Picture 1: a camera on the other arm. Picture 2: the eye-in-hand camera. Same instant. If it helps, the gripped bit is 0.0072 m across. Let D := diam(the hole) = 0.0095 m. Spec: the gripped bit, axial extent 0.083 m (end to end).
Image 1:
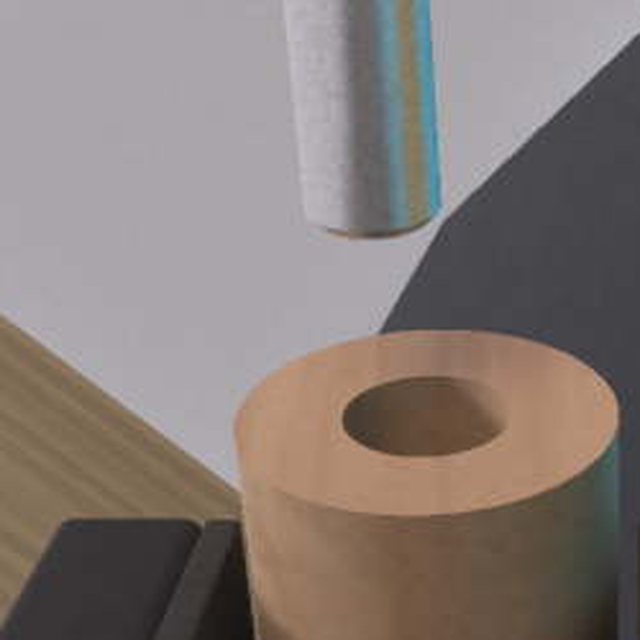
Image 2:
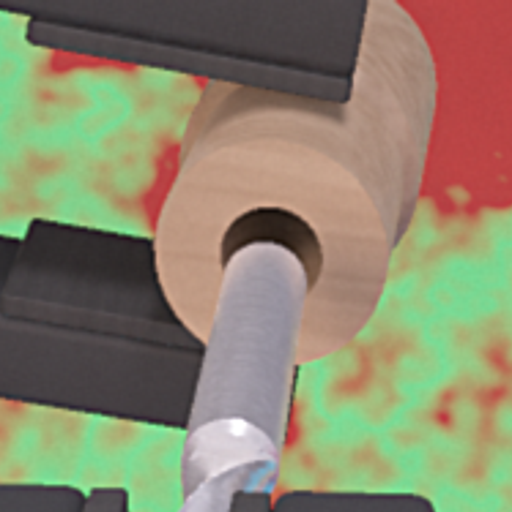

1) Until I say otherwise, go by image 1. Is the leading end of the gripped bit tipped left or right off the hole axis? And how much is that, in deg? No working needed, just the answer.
0°
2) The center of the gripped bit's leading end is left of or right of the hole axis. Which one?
Left
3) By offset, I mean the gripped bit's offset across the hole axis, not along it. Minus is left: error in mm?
-2.1 mm
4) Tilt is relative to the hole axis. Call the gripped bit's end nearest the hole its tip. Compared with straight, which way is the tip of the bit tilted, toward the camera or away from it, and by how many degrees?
Toward the camera, 3°
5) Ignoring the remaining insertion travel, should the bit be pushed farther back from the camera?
No.
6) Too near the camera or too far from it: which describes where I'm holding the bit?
Too far from it.
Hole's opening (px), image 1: [426, 415]
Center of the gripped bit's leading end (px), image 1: [374, 220]
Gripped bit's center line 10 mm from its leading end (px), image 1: [358, 23]
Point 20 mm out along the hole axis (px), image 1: [402, 54]
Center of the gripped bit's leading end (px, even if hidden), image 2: [265, 280]
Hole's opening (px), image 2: [271, 257]
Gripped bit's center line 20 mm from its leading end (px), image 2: [247, 373]
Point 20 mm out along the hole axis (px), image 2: [242, 341]
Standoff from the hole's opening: 11.2 mm
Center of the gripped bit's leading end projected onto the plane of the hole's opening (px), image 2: [280, 235]
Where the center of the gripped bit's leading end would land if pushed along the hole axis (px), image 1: [389, 410]
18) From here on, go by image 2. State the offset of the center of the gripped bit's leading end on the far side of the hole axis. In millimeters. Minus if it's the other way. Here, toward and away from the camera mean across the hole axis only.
-2.2
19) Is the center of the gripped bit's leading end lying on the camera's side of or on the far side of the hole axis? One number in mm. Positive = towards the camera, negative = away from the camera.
2.2
